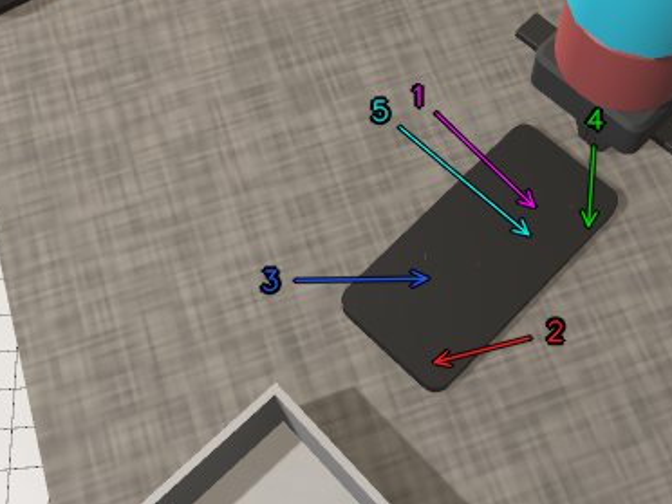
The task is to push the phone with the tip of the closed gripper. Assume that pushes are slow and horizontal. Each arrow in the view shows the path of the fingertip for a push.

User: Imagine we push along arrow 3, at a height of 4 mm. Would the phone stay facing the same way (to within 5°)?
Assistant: No.
